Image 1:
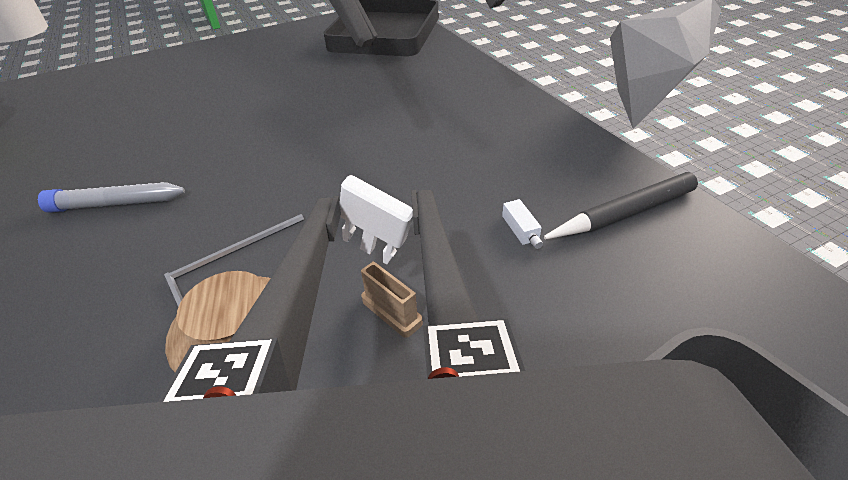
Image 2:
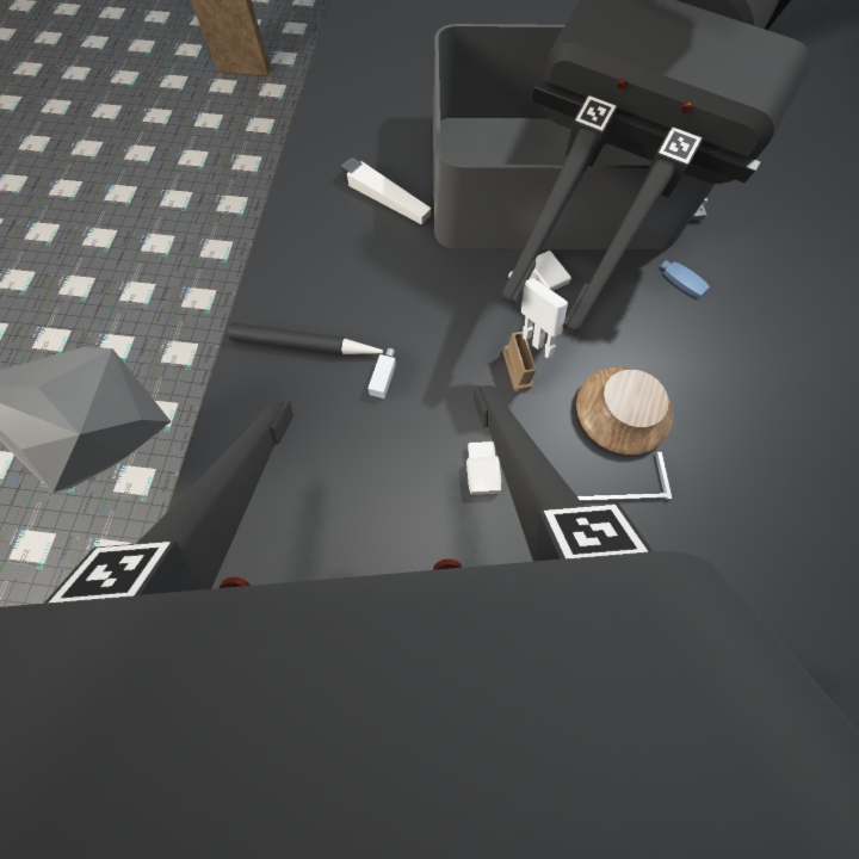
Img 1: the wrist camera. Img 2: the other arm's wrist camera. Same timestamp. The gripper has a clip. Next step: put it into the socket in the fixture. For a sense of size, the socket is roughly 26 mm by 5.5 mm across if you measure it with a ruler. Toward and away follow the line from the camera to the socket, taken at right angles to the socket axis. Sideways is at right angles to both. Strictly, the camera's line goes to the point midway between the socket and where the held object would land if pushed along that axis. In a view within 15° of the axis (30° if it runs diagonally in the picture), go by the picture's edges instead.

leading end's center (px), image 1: [367, 248]
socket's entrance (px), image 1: [387, 281]
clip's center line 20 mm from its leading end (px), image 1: [373, 222]
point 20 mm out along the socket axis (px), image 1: [382, 250]
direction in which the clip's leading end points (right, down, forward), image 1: [-0.21, 0.54, 0.82]
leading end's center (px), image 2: [537, 346]
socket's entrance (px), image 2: [524, 351]
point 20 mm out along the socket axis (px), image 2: [531, 333]
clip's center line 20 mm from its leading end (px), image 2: [541, 317]
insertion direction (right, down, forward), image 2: [-0.01, 0.35, 0.94]
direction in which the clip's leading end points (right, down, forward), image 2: [0.08, 0.63, 0.77]
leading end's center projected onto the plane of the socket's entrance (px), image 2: [531, 361]
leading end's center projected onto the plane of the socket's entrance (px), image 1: [372, 275]
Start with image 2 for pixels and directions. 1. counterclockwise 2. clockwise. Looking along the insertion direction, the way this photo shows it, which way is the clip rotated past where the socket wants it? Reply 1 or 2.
1
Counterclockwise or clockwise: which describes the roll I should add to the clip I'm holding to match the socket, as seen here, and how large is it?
Clockwise, 19°.
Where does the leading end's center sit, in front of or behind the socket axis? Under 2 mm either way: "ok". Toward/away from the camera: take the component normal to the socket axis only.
in front
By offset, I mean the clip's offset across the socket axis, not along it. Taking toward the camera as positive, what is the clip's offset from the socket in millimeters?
4.9 mm
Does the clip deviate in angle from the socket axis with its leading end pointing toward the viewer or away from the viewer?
toward
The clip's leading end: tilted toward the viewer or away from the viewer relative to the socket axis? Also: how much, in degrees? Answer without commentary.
15° toward
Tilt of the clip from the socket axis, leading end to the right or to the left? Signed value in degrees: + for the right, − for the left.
12
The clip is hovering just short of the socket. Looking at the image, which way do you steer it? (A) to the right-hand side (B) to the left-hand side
B
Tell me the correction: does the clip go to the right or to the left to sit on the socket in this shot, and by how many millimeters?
To the left, 6.4 millimeters
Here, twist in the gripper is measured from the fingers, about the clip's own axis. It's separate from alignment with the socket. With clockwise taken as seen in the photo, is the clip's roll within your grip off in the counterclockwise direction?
No
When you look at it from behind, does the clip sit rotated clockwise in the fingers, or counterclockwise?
clockwise
